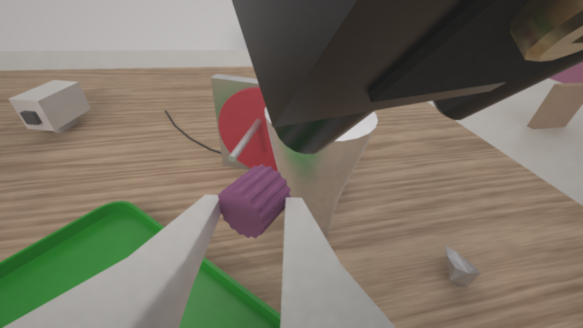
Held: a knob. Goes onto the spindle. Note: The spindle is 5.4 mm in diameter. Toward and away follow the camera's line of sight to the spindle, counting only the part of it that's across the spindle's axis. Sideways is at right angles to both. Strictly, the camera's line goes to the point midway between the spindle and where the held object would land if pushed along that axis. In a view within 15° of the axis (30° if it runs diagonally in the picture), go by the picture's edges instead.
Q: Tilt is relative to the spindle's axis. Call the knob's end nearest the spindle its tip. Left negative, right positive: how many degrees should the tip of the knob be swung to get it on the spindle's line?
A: -17°
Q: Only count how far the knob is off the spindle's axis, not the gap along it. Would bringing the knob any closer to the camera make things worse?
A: Yes
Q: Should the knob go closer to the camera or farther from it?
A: Farther
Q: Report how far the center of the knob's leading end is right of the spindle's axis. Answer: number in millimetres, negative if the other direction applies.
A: 24
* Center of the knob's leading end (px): (269, 187)
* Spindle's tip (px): (231, 158)
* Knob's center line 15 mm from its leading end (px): (245, 208)
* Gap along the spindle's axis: 60 mm
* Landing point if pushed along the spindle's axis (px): (298, 121)
